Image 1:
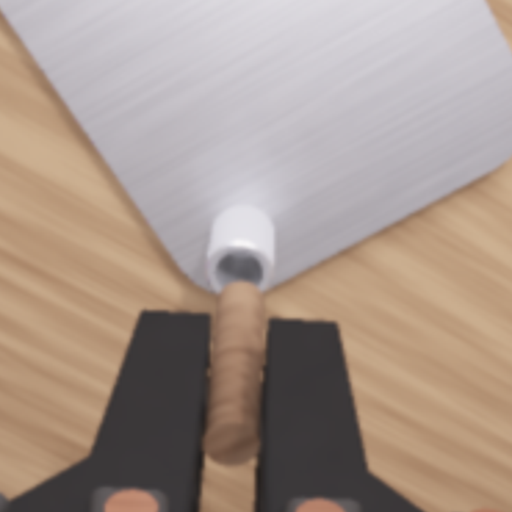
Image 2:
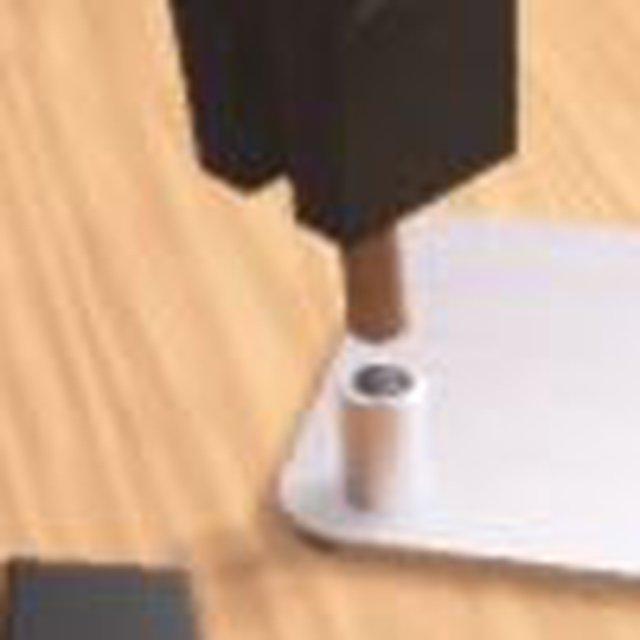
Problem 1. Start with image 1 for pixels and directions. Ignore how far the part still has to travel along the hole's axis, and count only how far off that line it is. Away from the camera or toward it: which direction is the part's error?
Away from the camera.
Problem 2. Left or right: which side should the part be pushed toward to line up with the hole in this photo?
left
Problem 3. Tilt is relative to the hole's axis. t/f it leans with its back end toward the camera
false
